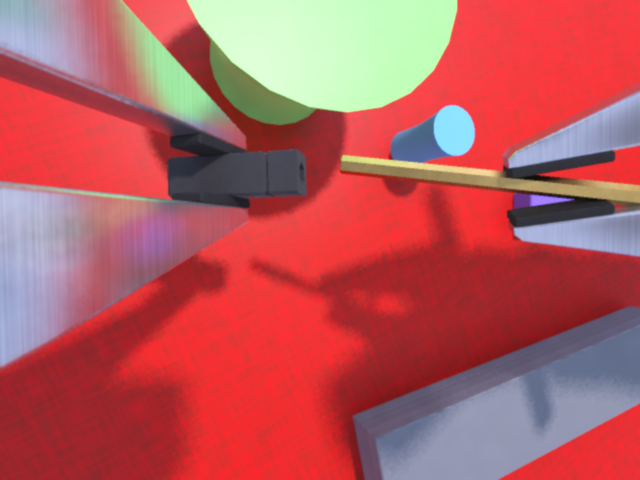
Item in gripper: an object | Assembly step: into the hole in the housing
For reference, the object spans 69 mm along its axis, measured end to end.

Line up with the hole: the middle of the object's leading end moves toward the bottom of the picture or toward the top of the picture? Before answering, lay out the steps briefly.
Tip at x=340, y=164, hole at x=301, y=173
Gap along the axis ≈ 7.4 mm
Pushed straight in, it lands at x=311, y=166
Its miss has a component of 6.9 px toward the top of the picture
Scale that way ≈ 4.36 px/mm
Offset = 6.9 / 4.36 = 1.6 mm
Answer: down
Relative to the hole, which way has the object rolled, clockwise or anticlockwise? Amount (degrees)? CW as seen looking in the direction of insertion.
16 degrees anticlockwise
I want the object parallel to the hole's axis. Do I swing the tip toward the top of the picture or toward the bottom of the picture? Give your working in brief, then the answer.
Tip at x=340, y=164
50 mm back along its center line: x=564, y=188
If it were straight, that would be at x=567, y=151
The difference has a component of 36.7 px toward the bottom of the picture
At about 4.64 px/mm, that's 36.7 / 4.64 = 7.9 mm
Its tail end leans asin(7.9 / 50) = 9° that way, so its tip points toward the top of the picture
Answer: down
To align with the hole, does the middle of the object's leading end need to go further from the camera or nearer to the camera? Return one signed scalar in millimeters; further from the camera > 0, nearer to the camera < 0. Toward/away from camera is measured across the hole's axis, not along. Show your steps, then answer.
Tip at x=340, y=164, hole at x=301, y=173
Gap along the axis ≈ 7.4 mm
Pushed straight in, it lands at x=311, y=166
Its miss has a component of 9.8 px further from the camera
Scale that way ≈ 0.9 px/mm
Offset = 9.8 / 0.9 = 10.9 mm
Answer: -10.9
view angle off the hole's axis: 77 degrees
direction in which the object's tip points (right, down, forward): [-0.97, -0.14, 0.18]
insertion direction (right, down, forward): [-0.98, 0.02, 0.18]
